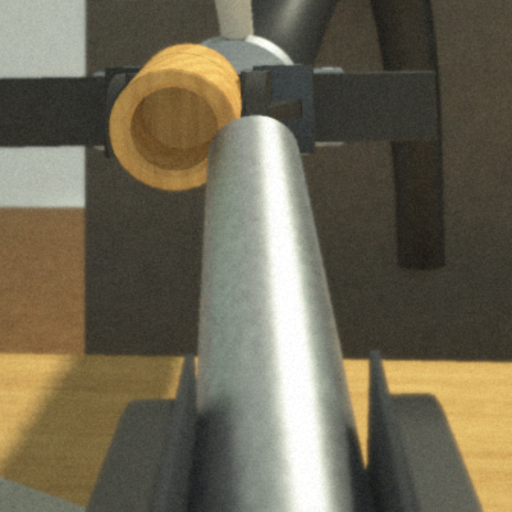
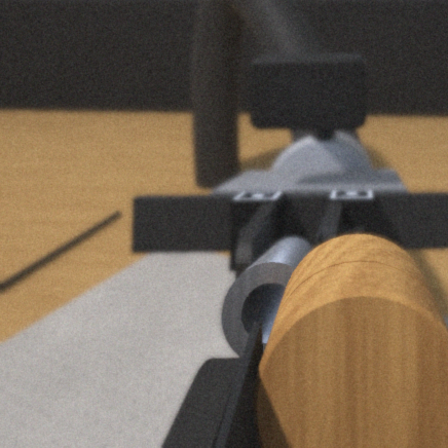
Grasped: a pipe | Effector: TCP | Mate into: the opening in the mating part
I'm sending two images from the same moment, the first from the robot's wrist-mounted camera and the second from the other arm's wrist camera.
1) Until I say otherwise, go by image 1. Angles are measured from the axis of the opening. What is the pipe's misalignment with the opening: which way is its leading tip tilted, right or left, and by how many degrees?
Left, 6 degrees
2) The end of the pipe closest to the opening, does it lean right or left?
It leans left.
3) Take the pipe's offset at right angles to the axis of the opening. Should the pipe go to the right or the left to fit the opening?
It should go to the left.
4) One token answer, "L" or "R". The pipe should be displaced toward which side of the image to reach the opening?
L
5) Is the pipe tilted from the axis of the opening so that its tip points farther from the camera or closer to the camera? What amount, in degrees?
10° closer
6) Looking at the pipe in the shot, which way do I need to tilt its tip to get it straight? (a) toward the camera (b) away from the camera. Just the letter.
b
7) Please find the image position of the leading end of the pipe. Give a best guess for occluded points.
(253, 155)
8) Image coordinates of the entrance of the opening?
(173, 131)
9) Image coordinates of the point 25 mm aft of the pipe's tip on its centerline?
(261, 256)
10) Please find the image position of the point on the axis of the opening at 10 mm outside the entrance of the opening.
(164, 151)
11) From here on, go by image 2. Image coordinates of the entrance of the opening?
(357, 309)
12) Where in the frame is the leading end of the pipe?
(269, 312)
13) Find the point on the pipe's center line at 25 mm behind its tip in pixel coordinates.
(280, 288)
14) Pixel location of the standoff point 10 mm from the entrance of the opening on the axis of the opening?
(356, 285)
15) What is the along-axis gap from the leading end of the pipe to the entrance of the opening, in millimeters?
6.2
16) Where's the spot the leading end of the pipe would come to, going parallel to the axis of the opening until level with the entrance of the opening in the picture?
(263, 329)
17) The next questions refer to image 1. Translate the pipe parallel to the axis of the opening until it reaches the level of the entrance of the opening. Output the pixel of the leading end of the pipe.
(254, 143)
